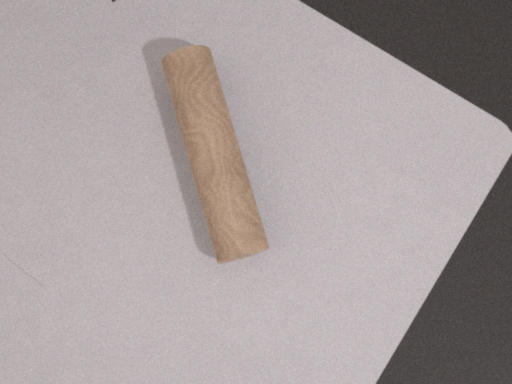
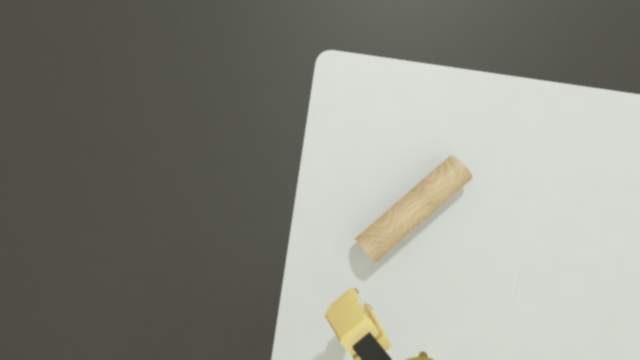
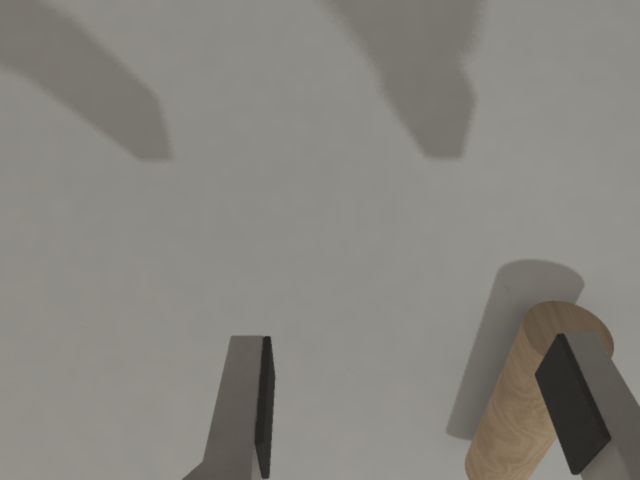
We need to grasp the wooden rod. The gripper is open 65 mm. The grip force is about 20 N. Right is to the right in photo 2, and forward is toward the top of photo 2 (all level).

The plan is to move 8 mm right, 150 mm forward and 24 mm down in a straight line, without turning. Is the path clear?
No.
